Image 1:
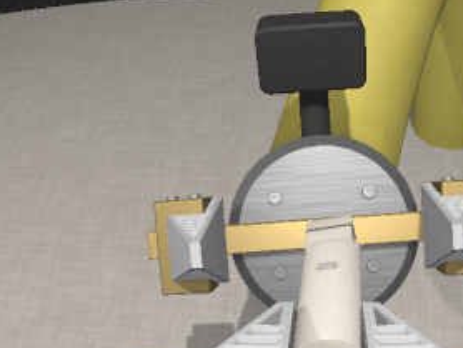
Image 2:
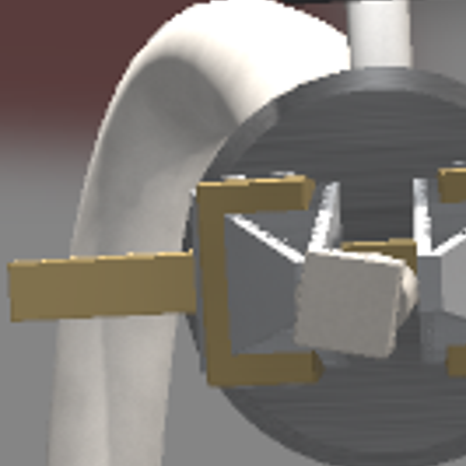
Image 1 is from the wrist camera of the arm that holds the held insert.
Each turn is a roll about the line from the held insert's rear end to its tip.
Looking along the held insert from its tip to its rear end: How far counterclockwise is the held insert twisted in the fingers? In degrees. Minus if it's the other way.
-11
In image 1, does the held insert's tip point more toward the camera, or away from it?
away
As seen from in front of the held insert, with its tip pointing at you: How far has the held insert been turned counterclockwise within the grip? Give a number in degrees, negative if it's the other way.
-11
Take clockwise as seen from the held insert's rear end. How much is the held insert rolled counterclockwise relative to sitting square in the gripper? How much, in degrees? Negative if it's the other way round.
11
